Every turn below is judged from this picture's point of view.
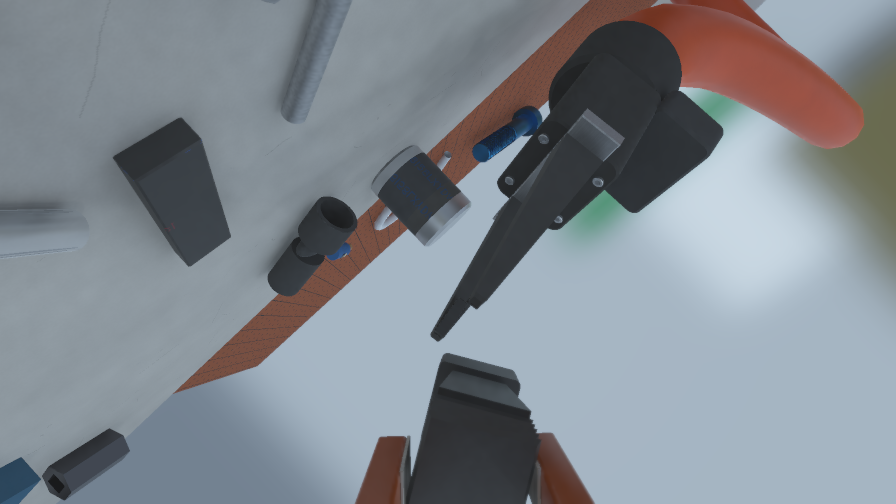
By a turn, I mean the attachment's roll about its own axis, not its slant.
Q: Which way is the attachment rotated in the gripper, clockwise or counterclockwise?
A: Clockwise

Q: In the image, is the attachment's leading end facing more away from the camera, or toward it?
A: Away
